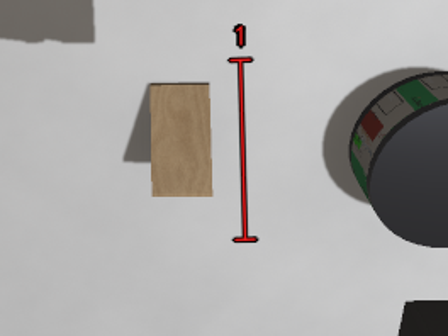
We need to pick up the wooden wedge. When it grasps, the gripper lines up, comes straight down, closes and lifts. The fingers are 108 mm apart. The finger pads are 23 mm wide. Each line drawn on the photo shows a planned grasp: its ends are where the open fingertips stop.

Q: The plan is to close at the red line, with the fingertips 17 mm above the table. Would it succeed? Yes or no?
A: No
